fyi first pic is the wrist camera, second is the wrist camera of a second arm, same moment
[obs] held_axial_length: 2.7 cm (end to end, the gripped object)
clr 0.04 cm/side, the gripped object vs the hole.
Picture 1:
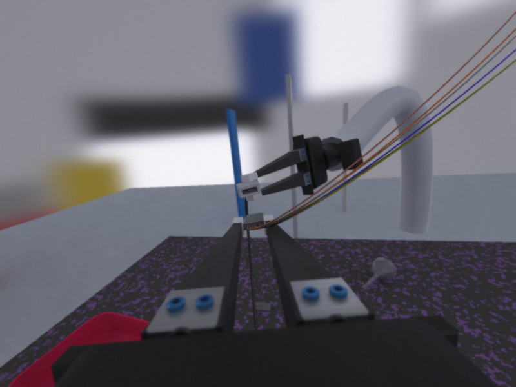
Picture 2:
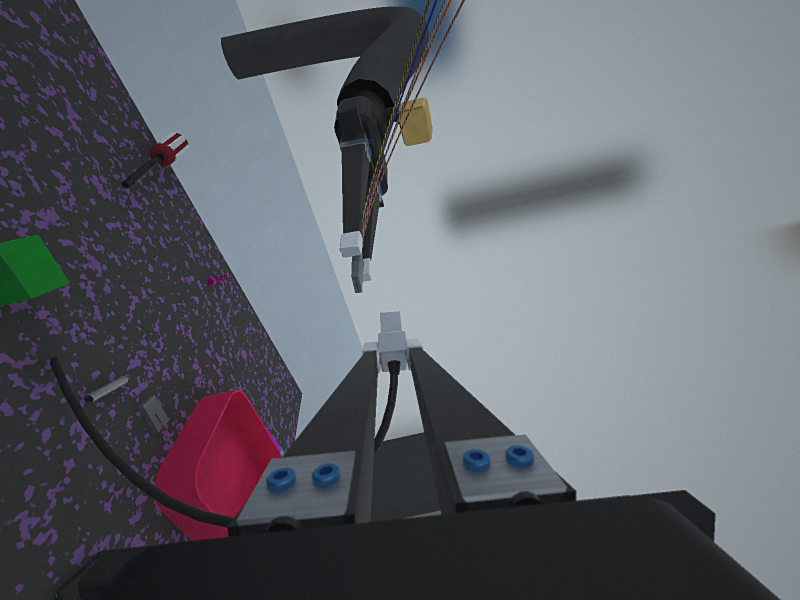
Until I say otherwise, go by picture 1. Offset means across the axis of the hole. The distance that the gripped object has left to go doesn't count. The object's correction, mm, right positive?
-1.8 mm
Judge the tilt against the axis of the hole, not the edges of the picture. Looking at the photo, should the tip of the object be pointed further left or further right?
It should be pointed further left.
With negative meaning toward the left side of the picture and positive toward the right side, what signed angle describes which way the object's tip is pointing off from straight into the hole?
+9°
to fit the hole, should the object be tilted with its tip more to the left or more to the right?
left
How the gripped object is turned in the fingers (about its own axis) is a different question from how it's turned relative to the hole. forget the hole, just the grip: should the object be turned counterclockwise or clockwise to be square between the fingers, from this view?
clockwise
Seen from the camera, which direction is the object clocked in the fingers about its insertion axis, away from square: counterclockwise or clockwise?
counterclockwise
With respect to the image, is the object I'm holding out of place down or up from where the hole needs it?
down
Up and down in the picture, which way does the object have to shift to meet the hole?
Up
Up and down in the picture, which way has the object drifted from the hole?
Down
